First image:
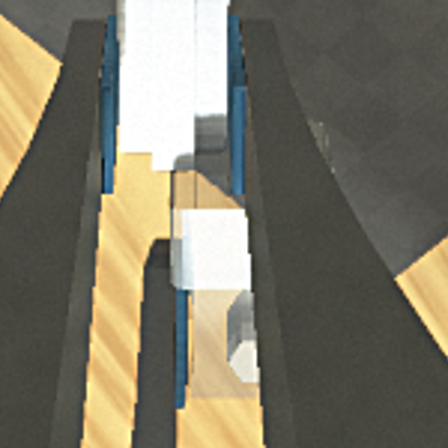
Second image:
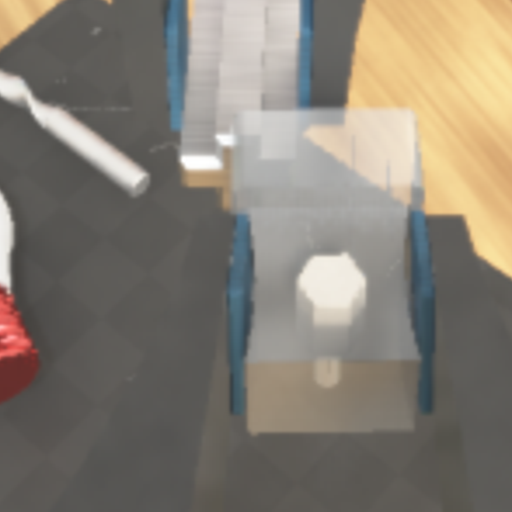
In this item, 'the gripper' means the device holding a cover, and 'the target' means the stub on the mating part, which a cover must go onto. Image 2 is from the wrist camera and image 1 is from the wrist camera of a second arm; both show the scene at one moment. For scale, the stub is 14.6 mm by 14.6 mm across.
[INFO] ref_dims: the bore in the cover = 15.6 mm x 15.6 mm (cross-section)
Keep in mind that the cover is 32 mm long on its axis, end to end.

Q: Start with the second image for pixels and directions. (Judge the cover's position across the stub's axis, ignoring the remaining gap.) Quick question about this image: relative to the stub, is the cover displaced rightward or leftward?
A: It's displaced rightward.
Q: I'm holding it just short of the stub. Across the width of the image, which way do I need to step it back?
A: To the left.
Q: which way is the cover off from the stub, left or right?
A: right
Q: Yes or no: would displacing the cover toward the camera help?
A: No
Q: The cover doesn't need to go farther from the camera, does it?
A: Yes, it does.
